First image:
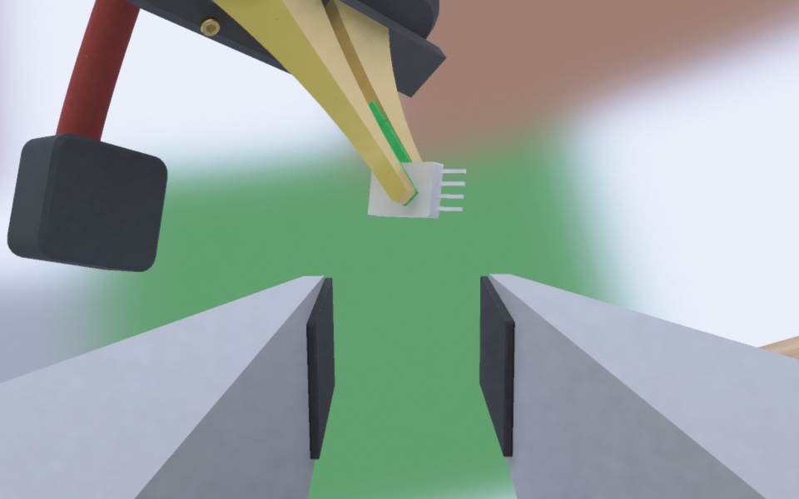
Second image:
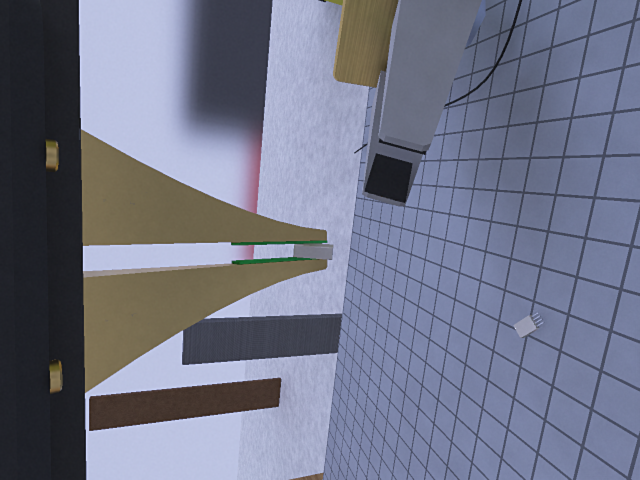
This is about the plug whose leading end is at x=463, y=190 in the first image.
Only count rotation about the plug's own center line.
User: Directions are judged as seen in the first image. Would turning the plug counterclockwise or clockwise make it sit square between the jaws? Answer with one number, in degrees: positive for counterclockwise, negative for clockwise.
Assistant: -5
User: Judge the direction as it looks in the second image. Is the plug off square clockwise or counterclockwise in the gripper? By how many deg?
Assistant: 5° clockwise
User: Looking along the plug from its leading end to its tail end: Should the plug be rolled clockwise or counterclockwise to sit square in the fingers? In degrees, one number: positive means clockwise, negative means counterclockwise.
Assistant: 5
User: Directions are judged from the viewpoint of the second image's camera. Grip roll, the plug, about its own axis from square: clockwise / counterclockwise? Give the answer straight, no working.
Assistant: Clockwise
